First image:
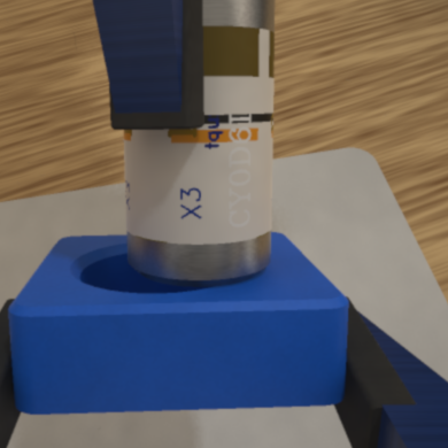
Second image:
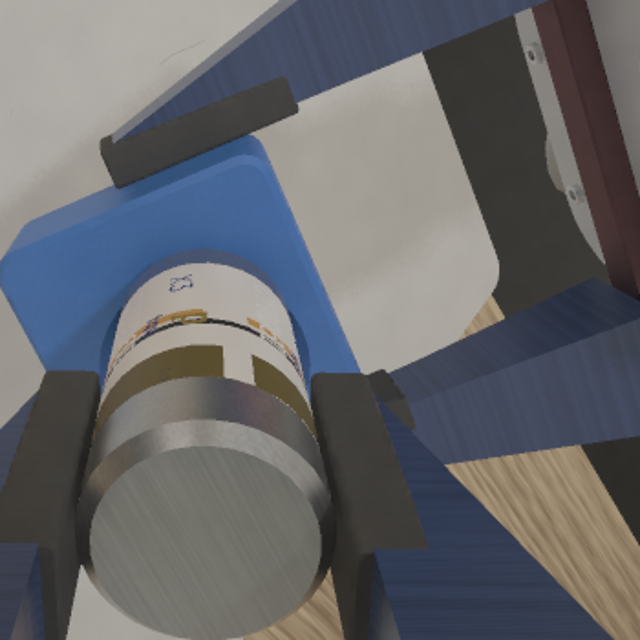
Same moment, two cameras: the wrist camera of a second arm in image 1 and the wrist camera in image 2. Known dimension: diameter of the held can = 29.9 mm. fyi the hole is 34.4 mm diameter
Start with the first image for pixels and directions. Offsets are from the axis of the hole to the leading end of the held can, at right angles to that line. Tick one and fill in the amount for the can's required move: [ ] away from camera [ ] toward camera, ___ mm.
Away from camera, 3.4 mm
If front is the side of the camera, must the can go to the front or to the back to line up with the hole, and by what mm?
To the back, 3.4 mm.
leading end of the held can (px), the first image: (198, 266)
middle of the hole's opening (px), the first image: (159, 262)
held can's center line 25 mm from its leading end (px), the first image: (198, 148)
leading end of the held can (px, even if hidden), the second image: (204, 323)
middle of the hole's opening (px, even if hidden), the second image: (204, 369)
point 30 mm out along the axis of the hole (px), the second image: (204, 466)
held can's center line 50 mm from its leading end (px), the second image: (204, 499)
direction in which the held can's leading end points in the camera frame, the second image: [0.04, -0.29, 0.96]
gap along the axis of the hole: 0.2 mm
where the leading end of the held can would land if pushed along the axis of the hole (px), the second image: (204, 323)
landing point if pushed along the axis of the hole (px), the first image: (198, 266)
